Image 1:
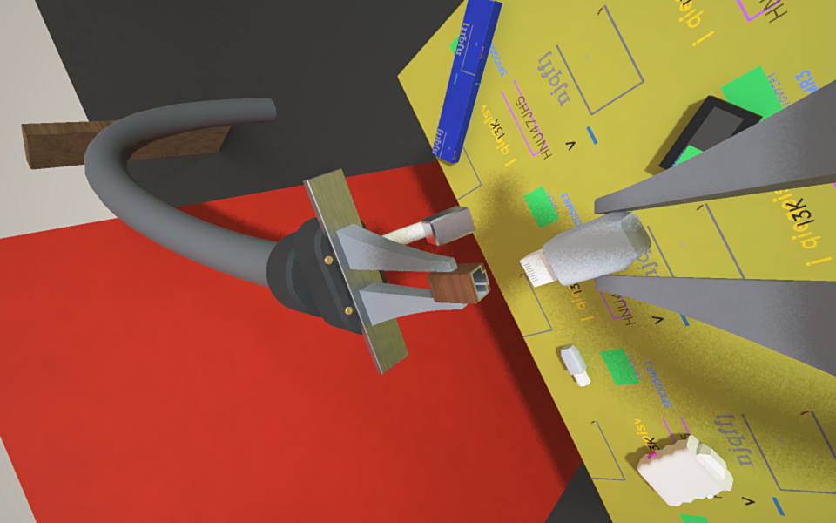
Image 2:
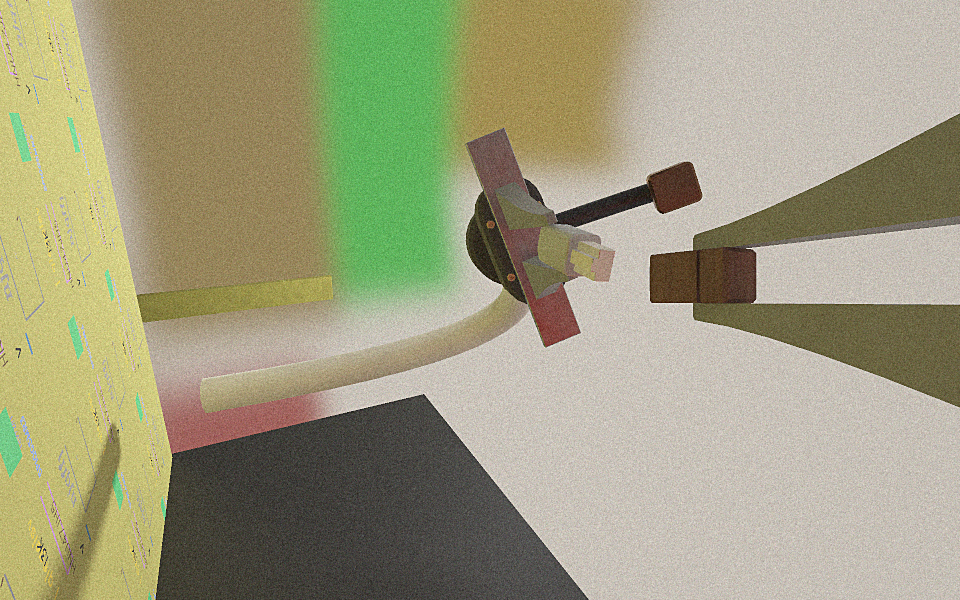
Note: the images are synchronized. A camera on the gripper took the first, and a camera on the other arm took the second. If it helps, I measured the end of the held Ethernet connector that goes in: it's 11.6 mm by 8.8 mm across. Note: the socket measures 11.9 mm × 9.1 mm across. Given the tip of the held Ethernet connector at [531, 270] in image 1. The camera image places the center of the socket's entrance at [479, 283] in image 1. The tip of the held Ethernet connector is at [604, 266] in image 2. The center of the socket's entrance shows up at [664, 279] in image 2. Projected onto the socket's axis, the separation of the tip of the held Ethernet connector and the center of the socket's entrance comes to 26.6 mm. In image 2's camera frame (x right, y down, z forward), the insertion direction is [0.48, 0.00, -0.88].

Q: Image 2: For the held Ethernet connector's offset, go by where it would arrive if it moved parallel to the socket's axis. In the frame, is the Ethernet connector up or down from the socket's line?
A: It's up from the line in the frame.
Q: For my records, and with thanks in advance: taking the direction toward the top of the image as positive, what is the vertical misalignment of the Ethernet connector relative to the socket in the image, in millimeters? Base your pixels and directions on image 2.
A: +5.8 mm
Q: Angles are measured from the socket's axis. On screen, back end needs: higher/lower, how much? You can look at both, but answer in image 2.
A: Lower, 18°
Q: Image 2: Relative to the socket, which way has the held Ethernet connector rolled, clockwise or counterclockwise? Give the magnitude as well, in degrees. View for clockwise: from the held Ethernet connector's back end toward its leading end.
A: clockwise, 1°
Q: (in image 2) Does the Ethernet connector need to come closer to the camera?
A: Yes.
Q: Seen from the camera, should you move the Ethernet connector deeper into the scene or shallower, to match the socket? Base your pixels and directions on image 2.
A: Shallower
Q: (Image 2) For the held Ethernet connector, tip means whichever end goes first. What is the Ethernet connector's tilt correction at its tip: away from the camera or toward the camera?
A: The tip needs 11° away from the camera.
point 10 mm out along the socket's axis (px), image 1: [499, 282]
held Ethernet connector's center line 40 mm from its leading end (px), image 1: [624, 237]
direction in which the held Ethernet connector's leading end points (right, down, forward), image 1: [-0.49, 0.27, 0.83]
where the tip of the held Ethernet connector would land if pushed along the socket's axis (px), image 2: [667, 260]
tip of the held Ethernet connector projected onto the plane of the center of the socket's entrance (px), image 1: [475, 272]
